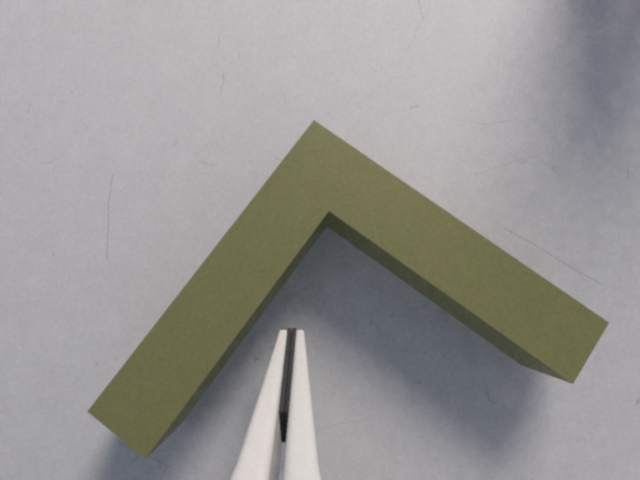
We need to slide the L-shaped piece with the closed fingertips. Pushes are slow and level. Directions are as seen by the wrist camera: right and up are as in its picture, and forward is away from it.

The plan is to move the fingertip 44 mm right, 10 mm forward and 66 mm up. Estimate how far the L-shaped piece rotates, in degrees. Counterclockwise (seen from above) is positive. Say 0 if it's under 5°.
0
